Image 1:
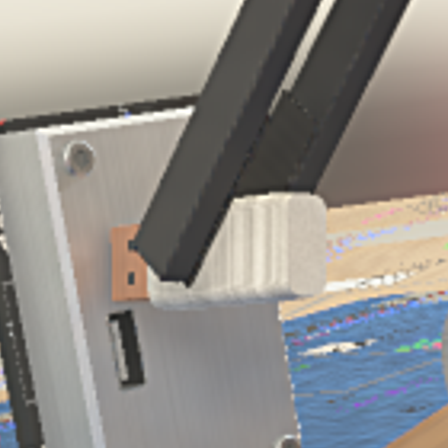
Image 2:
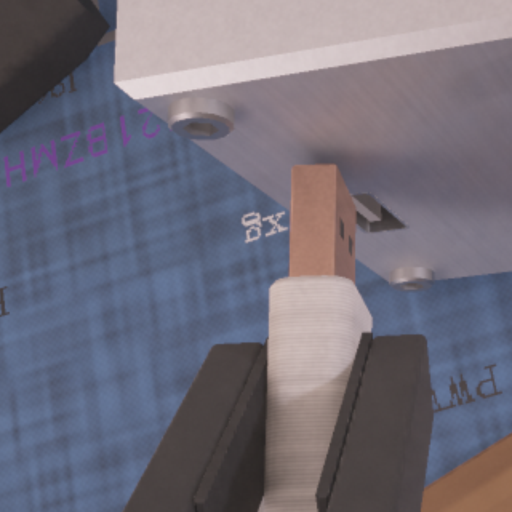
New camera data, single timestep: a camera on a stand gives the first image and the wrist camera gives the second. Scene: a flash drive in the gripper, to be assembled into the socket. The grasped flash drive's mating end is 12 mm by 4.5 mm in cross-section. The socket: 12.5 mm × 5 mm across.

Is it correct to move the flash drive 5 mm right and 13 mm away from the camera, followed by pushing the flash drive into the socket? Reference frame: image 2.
Not yet. Turn the flash drive 13° counterclockwise, as seen from its tail end. Then make that move, and guide it straight in.
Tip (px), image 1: (121, 265)
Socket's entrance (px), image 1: (126, 349)
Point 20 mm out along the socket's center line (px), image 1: (204, 348)
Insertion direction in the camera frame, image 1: [-0.73, -0.05, 0.68]
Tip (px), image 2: (325, 186)
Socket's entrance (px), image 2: (367, 213)
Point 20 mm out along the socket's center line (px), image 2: (369, 387)
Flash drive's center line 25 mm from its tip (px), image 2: (320, 426)
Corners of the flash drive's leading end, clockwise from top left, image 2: (291, 164), (336, 162), (356, 206), (314, 207)
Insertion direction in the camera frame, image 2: [-0.04, -0.96, 0.26]
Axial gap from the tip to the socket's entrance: 2 mm
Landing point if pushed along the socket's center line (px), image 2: (325, 171)
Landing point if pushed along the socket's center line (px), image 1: (115, 265)

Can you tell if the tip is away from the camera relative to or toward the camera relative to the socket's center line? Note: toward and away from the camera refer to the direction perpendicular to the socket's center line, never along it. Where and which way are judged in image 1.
Toward
